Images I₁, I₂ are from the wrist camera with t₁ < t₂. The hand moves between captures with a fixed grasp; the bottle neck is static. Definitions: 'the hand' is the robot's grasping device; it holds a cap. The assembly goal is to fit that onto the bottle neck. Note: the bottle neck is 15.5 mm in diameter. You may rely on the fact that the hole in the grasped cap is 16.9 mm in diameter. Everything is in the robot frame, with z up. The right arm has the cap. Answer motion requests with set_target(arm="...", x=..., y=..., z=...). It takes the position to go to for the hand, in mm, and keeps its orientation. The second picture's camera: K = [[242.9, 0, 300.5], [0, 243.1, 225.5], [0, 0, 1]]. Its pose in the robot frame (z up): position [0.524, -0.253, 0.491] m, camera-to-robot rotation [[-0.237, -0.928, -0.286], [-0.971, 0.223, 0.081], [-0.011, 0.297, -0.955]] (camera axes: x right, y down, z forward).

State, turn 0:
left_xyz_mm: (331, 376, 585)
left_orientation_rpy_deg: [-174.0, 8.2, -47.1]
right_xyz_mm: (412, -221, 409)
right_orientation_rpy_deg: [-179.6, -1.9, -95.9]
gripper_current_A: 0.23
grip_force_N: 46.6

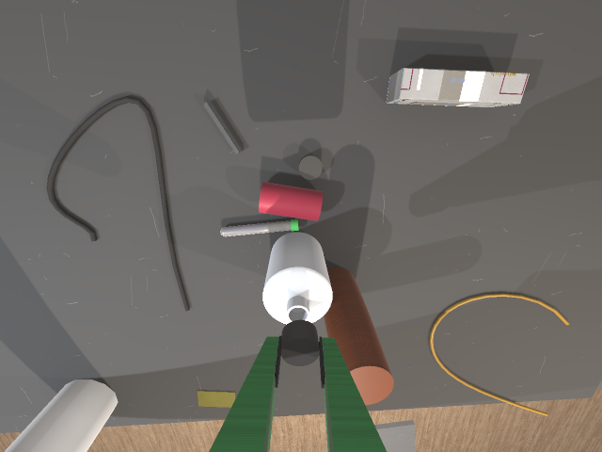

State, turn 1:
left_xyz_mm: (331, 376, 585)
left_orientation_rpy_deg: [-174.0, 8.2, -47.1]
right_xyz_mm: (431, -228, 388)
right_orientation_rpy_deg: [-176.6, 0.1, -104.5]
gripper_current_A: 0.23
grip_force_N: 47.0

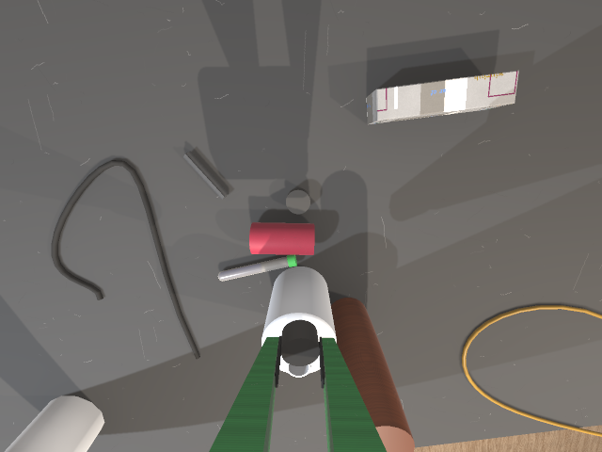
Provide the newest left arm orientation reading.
[-174.0, 8.2, -47.1]
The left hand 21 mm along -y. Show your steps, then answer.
Now at (331, 376, 585)
Move by (0, -21, 0)
x: 331 + 0 = 331
y: 376 - 21 = 355
z: 585 + 0 = 585
Answer: set_target(arm="left", x=331, y=355, z=585)
